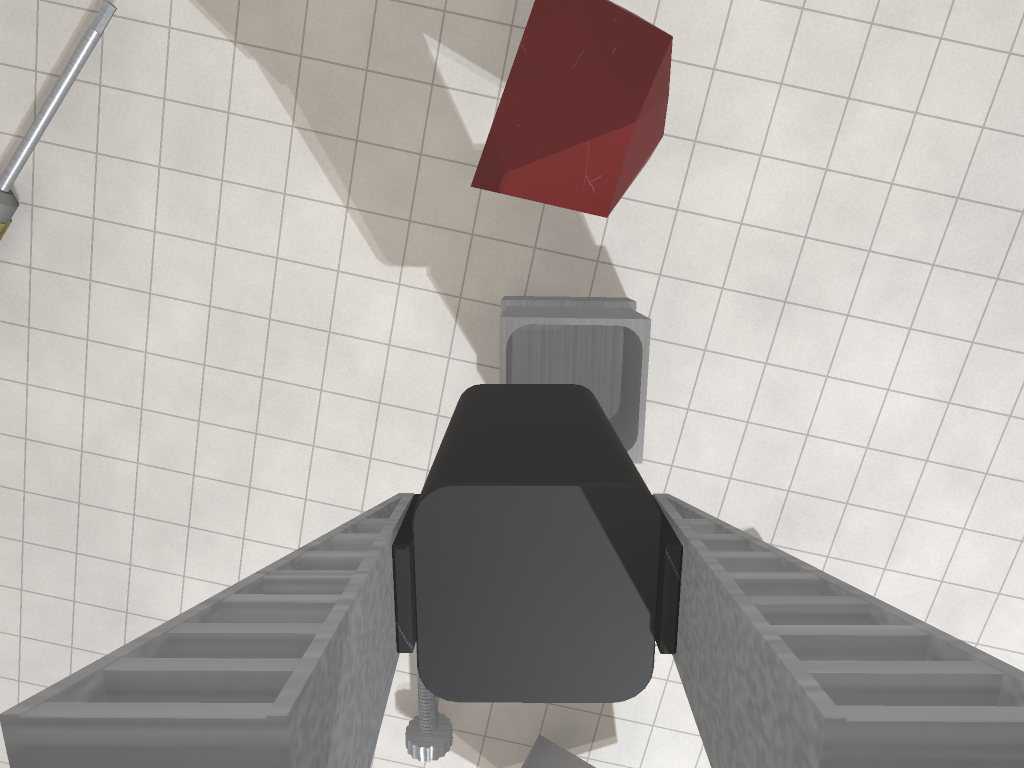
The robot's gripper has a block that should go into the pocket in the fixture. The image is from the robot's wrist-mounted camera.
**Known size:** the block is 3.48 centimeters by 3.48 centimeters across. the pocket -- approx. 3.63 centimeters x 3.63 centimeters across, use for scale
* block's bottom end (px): (527, 451)
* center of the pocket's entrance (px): (572, 391)
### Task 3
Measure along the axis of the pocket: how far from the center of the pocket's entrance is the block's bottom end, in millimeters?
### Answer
Unclear from nearly end-on: about 10 to 27 mm. A look from the side would settle it.
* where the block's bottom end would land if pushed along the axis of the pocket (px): (528, 434)
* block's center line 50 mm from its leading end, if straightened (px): (521, 546)
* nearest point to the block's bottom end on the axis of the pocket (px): (575, 404)
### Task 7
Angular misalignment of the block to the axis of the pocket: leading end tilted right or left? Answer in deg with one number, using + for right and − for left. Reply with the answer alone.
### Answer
-2
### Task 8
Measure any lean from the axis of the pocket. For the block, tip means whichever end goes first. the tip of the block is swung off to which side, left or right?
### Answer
left
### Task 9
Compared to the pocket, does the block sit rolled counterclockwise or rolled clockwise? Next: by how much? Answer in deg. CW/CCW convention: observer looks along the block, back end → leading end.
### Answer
counterclockwise, 1 deg
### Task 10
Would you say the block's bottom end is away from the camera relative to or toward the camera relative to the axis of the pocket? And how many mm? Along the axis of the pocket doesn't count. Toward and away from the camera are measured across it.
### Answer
away, 11.3 mm
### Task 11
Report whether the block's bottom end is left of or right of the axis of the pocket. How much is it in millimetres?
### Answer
left, 12.9 mm
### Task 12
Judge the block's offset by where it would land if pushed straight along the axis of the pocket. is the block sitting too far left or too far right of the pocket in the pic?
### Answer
too far left
